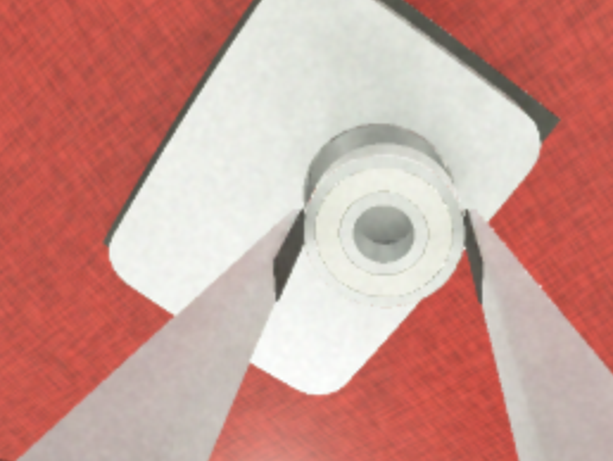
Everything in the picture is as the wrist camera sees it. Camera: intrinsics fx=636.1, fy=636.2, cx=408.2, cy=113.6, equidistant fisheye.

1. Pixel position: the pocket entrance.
(378, 196)

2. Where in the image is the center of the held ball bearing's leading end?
(385, 217)

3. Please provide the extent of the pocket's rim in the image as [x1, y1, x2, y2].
[306, 126, 451, 261]

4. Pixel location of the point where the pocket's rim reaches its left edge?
(306, 196)

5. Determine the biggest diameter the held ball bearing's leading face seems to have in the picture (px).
150 px

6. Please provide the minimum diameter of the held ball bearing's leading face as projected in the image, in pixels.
142 px

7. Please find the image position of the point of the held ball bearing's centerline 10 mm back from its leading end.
(384, 230)

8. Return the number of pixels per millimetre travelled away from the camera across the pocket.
3.4

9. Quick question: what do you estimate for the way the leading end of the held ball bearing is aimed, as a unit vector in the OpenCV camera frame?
[0.00, -0.15, 0.99]

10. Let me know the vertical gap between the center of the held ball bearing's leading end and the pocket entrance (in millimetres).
9 mm

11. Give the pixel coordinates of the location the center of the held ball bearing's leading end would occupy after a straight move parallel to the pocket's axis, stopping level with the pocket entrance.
(385, 204)

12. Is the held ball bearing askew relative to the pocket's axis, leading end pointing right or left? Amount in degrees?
Right, 2°

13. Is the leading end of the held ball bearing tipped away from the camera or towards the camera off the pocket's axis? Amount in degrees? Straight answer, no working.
Away, 6°

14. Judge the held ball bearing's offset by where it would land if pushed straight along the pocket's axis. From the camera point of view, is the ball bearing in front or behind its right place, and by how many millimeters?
Behind, 2 mm

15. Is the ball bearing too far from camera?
Yes

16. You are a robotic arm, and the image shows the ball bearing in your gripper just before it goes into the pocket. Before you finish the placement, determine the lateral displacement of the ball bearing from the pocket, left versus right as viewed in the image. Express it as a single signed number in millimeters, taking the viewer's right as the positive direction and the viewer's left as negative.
+2 mm

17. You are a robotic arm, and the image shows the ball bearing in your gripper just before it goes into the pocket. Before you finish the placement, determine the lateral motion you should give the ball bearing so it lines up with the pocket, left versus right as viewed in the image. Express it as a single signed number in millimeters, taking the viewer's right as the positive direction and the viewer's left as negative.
-2 mm

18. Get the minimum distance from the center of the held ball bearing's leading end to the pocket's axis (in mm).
3 mm
